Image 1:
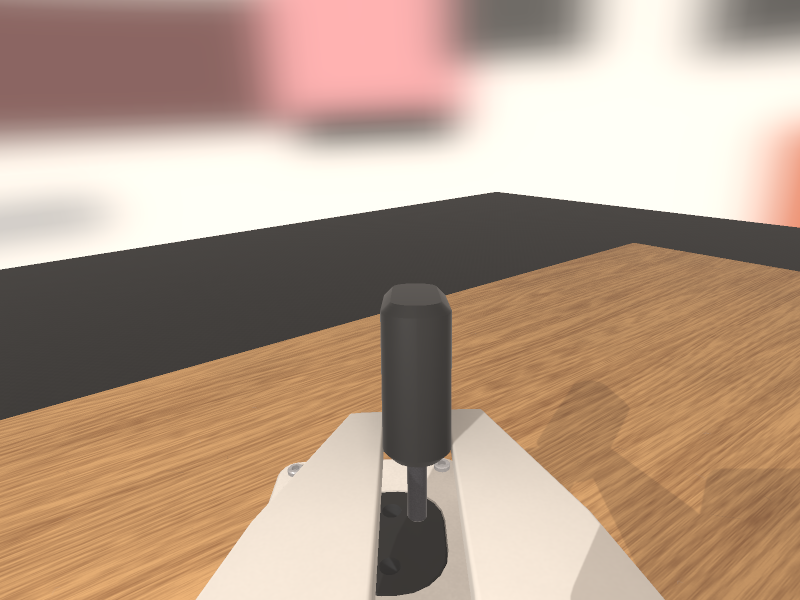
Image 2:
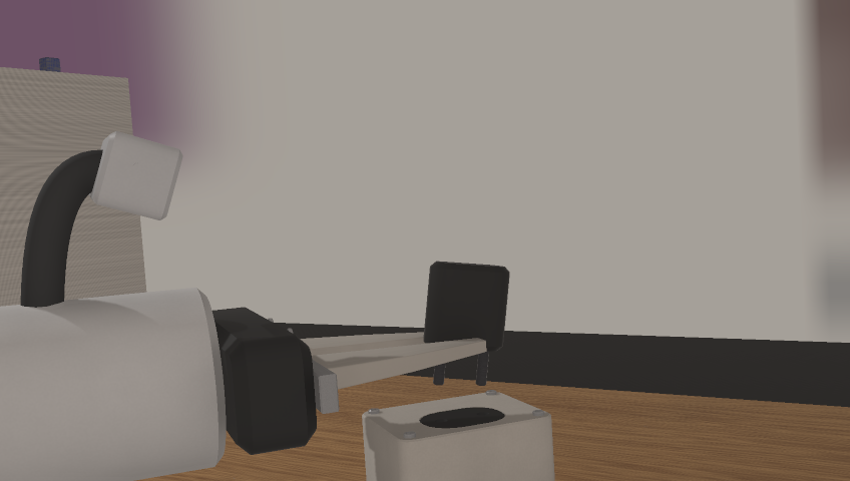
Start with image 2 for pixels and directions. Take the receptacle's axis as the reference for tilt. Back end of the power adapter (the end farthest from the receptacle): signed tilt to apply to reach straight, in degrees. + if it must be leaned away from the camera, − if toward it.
-2°
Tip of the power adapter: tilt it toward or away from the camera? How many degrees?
Away, 2°
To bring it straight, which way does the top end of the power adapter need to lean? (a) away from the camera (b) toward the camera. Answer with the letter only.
b
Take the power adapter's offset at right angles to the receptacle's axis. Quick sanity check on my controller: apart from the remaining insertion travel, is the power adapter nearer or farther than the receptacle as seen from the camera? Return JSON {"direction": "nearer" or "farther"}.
{"direction": "nearer"}
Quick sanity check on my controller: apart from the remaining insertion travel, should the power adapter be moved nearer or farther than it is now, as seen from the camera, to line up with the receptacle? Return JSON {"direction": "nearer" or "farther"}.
{"direction": "farther"}
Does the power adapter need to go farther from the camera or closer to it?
Farther from the camera, by 8 mm.
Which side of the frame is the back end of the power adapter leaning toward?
Right
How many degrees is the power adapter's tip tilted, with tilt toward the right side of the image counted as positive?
-9°
